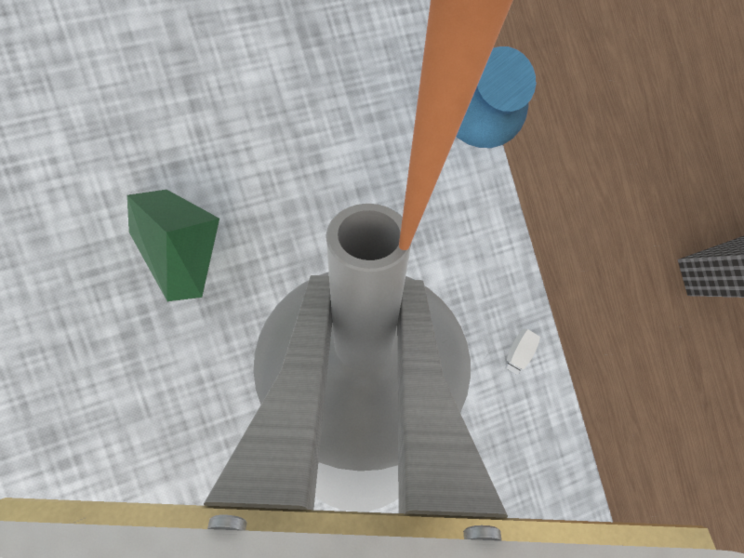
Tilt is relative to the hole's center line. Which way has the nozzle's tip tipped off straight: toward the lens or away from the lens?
Toward the lens, by 5°.
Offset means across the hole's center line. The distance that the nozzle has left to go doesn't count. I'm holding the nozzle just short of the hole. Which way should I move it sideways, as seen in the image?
Left.
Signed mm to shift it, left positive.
6.4 mm
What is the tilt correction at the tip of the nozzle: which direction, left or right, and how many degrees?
Right, 5°
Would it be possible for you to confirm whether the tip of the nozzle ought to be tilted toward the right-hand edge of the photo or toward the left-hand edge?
It ought to be tilted toward the right-hand edge.
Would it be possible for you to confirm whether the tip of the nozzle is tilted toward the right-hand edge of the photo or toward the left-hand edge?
It is tilted toward the left-hand edge.
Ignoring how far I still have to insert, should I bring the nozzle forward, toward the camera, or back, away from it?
I should bring it back.
